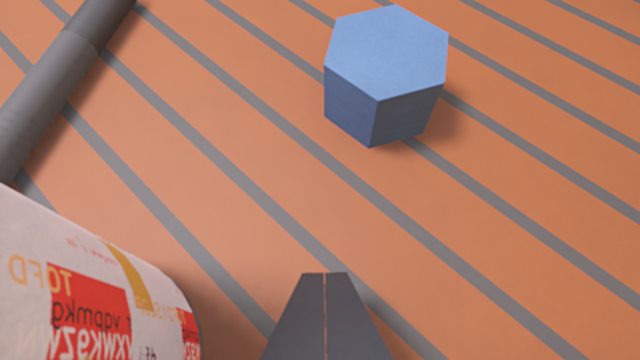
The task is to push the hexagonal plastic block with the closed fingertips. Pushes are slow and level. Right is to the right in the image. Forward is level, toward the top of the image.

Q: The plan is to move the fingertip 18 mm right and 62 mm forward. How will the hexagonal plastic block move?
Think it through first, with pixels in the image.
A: The push goes from (324, 279) to (373, 102).
In the image, it goes mostly up.
The center of mass is at (381, 78). Projected to the push's height, it's at (384, 66).
The push's line passes through the center of mass.
Pushing up, through the center of mass, slides it with almost no turn.
Answer: It slides along with almost no turn.
